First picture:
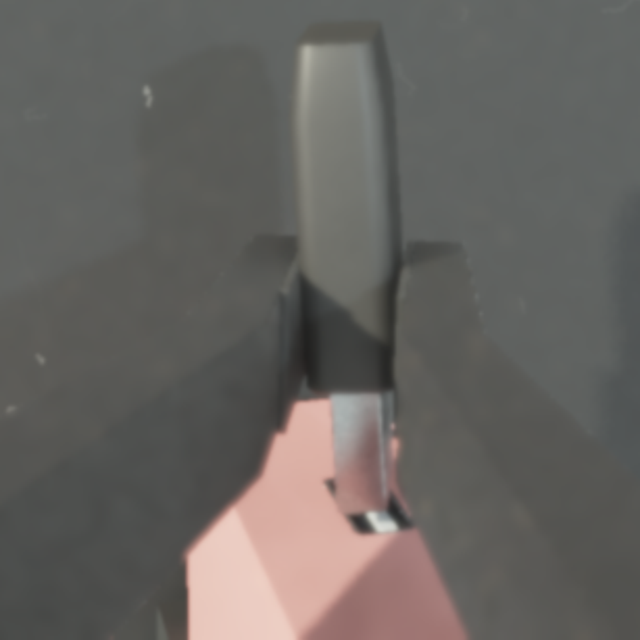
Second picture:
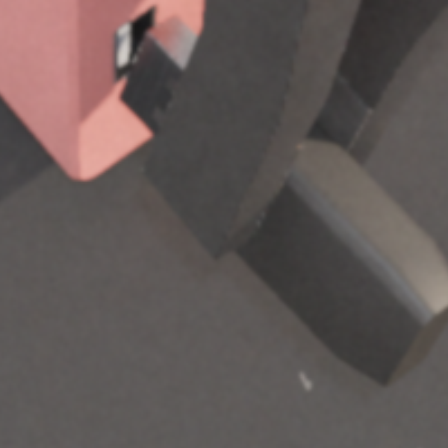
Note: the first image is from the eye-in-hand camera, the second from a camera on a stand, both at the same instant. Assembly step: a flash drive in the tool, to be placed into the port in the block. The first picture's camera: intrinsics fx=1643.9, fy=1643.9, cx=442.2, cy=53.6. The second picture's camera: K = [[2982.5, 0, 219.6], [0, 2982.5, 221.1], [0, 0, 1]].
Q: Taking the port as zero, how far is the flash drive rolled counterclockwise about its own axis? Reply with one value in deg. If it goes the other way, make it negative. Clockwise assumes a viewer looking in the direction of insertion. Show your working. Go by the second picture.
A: Across its tip, its midline runs from (130, 64) to (160, 46)
Matched to the port, that would run from (129, 68) to (161, 43)
So it's rolled about 20° clockwise
Answer: -20
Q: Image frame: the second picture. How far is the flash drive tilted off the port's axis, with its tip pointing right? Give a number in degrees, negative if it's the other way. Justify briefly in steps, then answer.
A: Tip at (145, 55)
30 mm back along its center line: (340, 254)
If it were straight, that would be at (327, 263)
The difference has a component of 15.8 px right
At about 9.75 px/mm, that's 15.8 / 9.75 = 1.6 mm
Its back end leans asin(1.6 / 30) = 3° that way, so its tip points left
Answer: -3
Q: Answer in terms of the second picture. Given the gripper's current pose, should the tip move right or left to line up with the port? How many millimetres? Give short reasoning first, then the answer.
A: Tip at (145, 55), port at (134, 44)
Gap along the axis ≈ 1.7 mm
Pushed straight in, it lands at (135, 44)
Its miss has a component of 0.9 px right
Scale that way ≈ 9.49 px/mm
Offset = 0.9 / 9.49 = 0.1 mm
Answer: Left, 0.1 mm
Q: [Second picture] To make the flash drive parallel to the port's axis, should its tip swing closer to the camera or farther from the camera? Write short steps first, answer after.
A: If it were straight, the flash drive would be seen about 70° from end-on
It's seen about 72° from end-on
Its back end leans 72 - 70 = 2° farther from the camera, so its tip points closer to the camera
Answer: Farther
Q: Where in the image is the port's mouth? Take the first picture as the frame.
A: (368, 503)
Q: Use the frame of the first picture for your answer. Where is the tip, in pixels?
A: (366, 486)
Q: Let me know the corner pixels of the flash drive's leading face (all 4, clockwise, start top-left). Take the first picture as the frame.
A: (347, 460), (394, 458), (386, 513), (336, 515)
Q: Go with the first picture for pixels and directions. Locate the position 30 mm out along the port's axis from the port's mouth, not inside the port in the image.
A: (369, 188)
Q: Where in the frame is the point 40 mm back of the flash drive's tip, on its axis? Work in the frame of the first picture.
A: (341, 62)
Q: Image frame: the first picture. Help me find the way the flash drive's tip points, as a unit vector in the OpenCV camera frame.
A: [0.05, 0.99, 0.16]
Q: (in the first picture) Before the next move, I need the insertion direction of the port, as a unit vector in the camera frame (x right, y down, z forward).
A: [-0.01, 0.99, 0.15]
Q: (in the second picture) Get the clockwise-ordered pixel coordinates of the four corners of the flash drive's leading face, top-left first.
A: (146, 29), (176, 11), (145, 80), (115, 98)
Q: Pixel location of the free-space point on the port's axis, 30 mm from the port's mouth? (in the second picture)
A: (316, 252)
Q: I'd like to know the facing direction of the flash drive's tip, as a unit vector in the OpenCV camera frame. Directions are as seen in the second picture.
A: [-0.67, -0.69, 0.25]
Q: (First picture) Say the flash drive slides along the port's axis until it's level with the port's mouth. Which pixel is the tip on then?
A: (366, 503)
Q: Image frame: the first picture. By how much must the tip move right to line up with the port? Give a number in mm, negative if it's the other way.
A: 0.1
